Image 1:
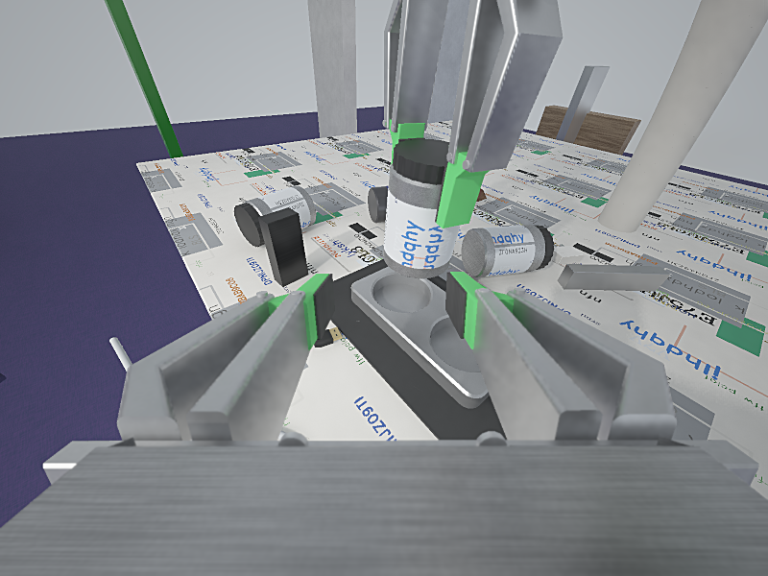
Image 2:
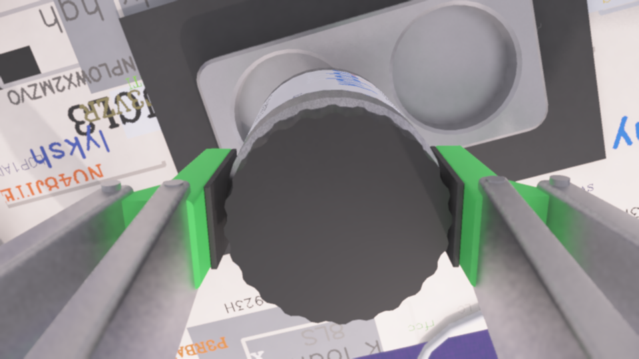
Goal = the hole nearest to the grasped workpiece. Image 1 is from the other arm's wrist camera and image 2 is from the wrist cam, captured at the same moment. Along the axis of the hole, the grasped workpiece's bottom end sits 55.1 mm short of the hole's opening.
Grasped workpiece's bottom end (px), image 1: [415, 258]
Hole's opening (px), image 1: [402, 290]
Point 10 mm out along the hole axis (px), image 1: [402, 283]
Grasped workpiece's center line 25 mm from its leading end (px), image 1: [419, 235]
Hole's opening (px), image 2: [293, 114]
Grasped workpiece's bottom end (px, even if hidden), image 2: [326, 139]
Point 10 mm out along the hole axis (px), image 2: [292, 118]
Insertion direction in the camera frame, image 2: [0.02, -0.30, 0.95]
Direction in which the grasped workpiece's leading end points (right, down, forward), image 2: [-0.03, -0.30, 0.95]
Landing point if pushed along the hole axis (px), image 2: [327, 115]
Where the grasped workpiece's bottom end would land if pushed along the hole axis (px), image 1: [409, 301]
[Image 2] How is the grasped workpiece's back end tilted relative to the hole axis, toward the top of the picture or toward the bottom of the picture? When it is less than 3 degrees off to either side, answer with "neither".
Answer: neither
